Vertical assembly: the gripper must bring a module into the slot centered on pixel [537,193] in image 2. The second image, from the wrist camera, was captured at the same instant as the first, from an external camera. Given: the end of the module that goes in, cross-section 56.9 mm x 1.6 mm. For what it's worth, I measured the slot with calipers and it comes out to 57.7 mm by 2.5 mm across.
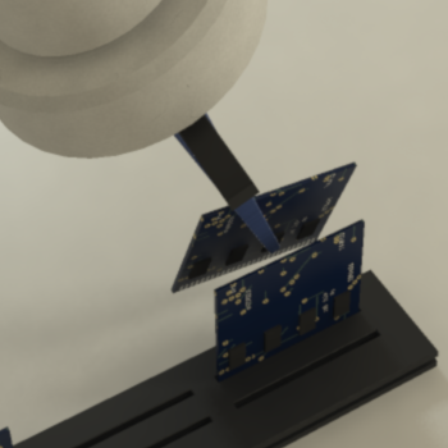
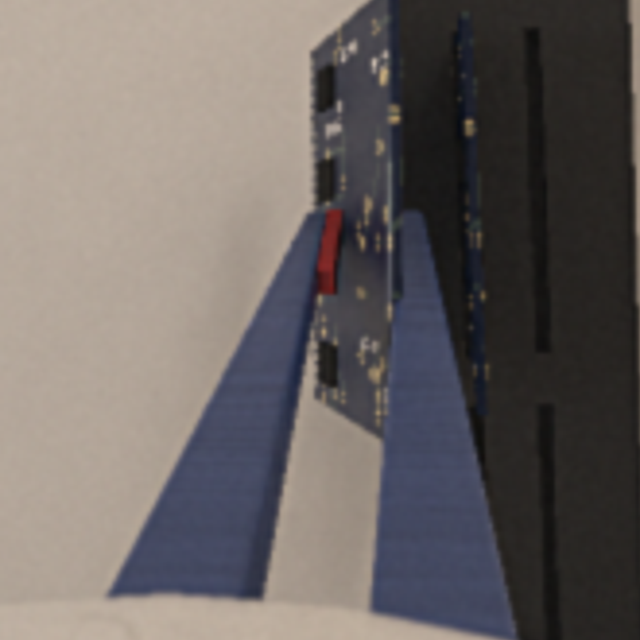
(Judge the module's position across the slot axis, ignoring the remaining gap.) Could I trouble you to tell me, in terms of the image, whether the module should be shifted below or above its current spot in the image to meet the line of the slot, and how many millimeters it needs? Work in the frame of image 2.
Above, 4 mm
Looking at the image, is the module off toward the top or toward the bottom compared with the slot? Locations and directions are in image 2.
It's off toward the bottom of the image.
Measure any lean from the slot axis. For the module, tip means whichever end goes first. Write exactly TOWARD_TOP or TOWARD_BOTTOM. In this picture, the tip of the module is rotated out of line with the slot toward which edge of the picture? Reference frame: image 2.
TOWARD_BOTTOM
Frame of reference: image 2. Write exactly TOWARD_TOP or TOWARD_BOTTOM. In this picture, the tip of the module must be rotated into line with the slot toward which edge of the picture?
TOWARD_TOP
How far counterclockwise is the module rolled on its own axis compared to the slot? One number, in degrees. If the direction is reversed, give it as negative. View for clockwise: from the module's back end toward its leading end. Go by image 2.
-2.8
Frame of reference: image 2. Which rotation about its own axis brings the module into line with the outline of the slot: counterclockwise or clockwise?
Counterclockwise
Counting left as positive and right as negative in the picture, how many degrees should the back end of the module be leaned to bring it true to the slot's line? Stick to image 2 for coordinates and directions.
16.1°
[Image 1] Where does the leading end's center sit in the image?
(245,265)
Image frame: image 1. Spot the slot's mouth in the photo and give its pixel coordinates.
(308,368)
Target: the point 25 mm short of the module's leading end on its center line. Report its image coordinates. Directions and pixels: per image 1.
(260,231)
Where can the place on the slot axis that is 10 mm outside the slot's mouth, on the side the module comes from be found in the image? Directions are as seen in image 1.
(308,350)
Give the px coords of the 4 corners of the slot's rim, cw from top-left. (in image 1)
(233,402), (376,330), (380,334), (237,408)
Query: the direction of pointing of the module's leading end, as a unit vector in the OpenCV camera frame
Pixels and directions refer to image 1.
[-0.27, 0.51, 0.81]
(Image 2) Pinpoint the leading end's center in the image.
(316,224)
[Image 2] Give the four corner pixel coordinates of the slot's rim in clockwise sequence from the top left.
(524,30), (538,29), (550,352), (536,353)
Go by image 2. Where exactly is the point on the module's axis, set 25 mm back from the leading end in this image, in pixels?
(347,221)
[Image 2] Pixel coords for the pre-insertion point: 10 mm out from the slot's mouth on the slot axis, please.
(541,196)
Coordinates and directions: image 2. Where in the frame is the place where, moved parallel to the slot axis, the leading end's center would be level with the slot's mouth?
(326,216)
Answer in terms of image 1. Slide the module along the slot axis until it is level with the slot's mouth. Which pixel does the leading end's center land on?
(245,296)
